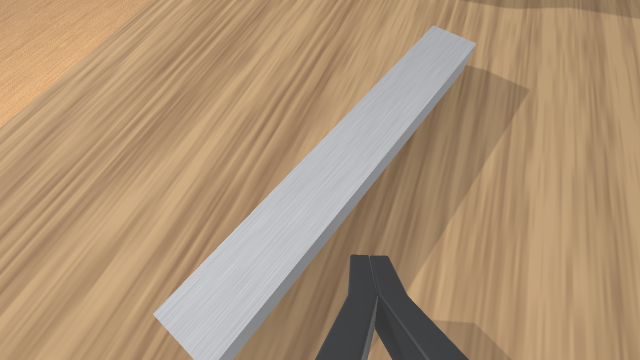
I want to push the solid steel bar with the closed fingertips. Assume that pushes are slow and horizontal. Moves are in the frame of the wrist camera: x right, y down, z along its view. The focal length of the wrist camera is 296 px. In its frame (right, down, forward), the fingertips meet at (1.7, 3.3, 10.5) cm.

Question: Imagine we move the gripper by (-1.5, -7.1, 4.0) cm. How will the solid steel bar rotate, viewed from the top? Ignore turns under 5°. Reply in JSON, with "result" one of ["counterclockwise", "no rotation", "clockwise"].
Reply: {"result": "clockwise"}

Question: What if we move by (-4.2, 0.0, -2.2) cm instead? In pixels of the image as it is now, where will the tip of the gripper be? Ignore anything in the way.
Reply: (230, 296)

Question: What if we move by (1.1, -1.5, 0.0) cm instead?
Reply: (398, 230)
